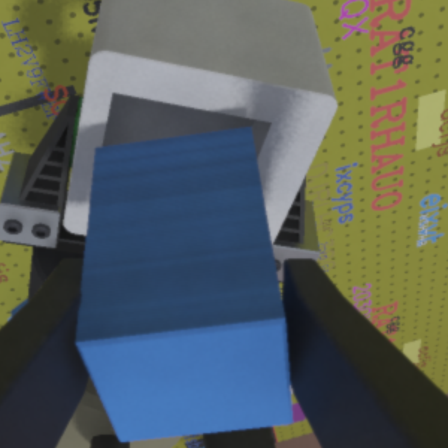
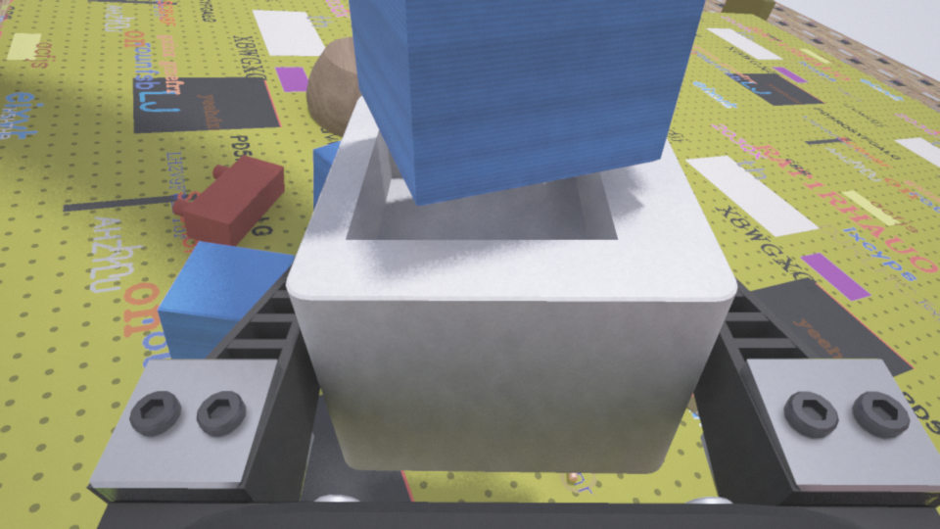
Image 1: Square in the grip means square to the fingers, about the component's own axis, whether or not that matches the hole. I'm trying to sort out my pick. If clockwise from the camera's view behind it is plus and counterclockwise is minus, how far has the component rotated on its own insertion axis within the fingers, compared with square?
-8°
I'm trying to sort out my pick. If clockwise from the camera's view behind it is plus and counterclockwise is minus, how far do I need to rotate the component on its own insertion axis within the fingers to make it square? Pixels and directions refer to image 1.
8°
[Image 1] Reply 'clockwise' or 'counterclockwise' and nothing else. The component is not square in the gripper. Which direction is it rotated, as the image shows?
counterclockwise
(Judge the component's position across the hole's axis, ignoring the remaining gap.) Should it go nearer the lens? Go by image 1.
Yes
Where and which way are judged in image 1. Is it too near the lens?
No
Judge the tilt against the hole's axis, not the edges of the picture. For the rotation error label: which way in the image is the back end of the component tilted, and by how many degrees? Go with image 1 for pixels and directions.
Right, 2°
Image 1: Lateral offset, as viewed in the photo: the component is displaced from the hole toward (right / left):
Right
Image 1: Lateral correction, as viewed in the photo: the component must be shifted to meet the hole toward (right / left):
Left
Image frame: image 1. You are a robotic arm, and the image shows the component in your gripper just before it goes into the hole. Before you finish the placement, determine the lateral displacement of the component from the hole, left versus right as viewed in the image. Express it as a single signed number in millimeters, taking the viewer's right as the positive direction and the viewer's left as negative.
+2 mm
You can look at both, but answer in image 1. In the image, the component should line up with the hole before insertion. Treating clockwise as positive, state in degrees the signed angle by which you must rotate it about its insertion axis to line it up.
+21°
